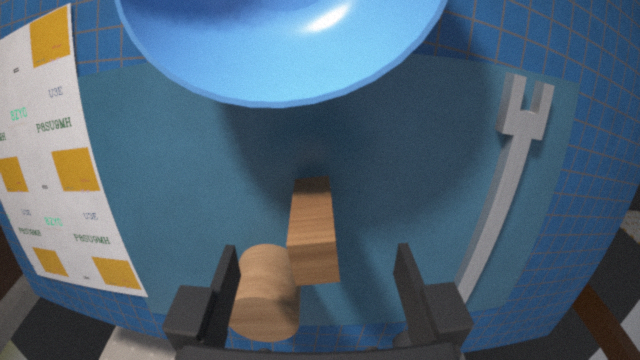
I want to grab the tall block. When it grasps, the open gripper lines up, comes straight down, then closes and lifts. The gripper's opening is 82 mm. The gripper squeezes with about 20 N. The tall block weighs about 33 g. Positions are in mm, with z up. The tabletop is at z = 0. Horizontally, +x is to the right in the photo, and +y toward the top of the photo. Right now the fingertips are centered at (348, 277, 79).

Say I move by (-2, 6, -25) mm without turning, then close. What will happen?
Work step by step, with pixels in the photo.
Open fingertips: (242, 224) and (384, 223)
Their height above the table: 55 mm
Way in: clear.
The fingers overlap it by 22 mm from their tips.
Width at the pads: 25 mm
Once gripped, the pads press on it head-on.
Weight: about 33 g
Center of mass: (314, 224), 10 mm horizontally from the middle of where it's gripped
The pads can hold that.
Answer: It's held firmly, and lifts cleanly.

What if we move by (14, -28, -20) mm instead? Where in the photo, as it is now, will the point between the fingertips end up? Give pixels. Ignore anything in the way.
(339, 273)

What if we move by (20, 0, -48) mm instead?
(347, 211)
